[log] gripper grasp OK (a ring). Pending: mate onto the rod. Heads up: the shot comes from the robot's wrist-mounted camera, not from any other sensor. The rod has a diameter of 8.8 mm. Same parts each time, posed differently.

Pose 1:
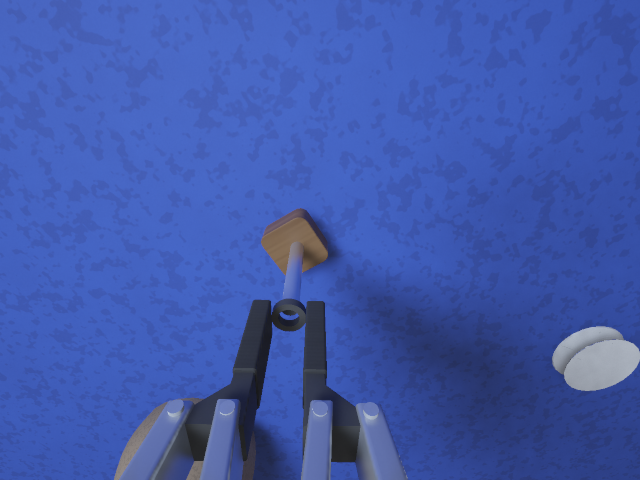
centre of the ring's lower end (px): (289, 311)
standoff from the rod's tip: 2.5 mm

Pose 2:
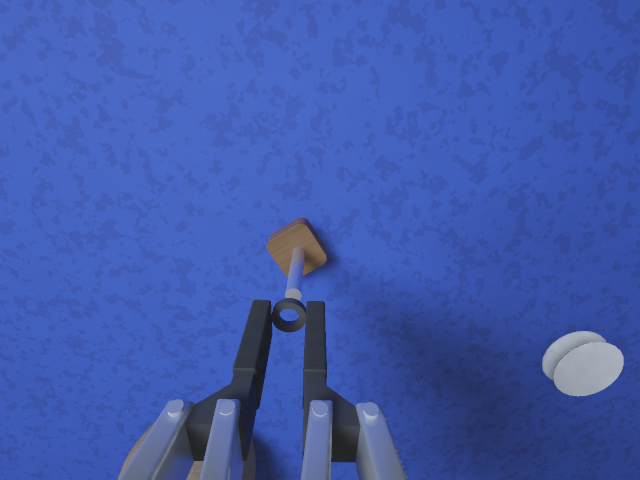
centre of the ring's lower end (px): (289, 312)
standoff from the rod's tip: 22.0 mm

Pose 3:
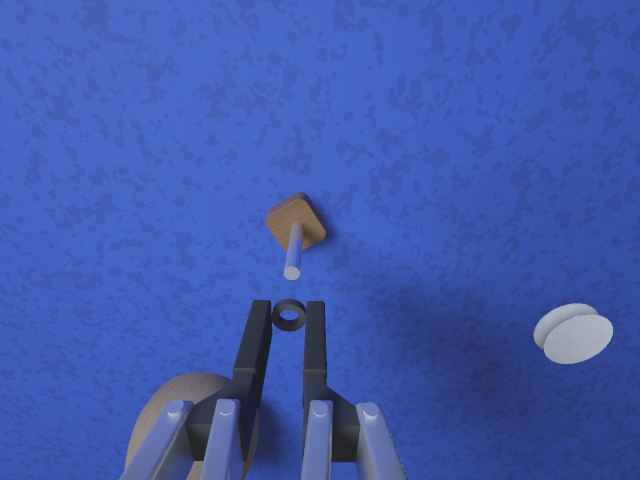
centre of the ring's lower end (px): (289, 311)
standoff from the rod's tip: 29.0 mm

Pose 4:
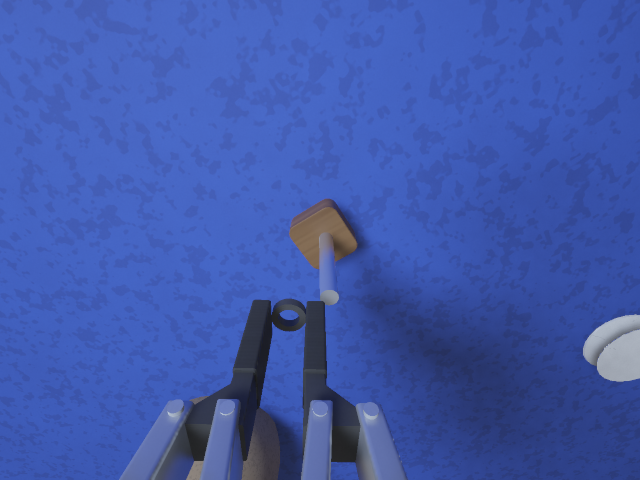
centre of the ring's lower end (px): (289, 311)
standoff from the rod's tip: 1.2 mm

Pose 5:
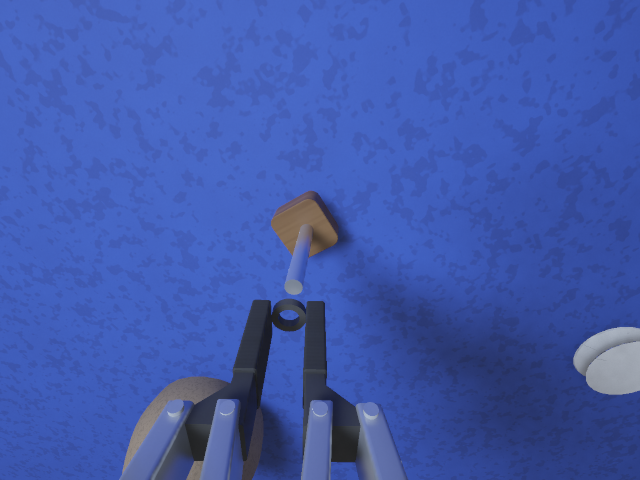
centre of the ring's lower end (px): (289, 311)
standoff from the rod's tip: 6.2 mm

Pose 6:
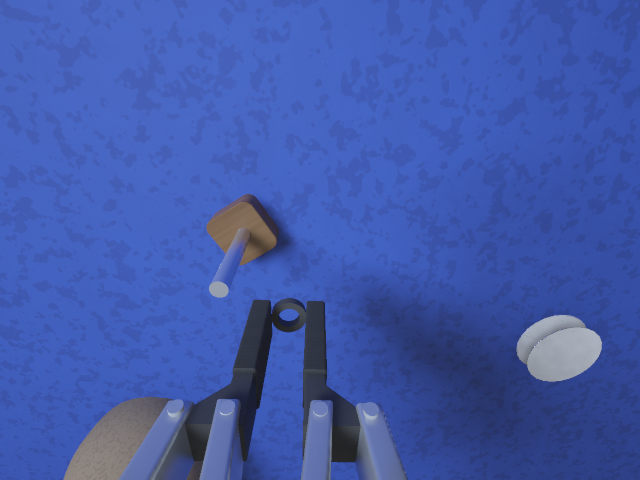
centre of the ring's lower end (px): (289, 312)
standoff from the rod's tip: 1.7 mm

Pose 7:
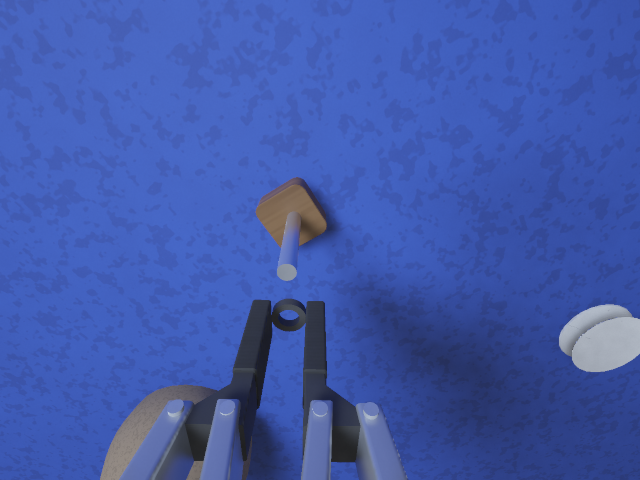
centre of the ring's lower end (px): (289, 311)
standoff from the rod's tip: 0.2 mm
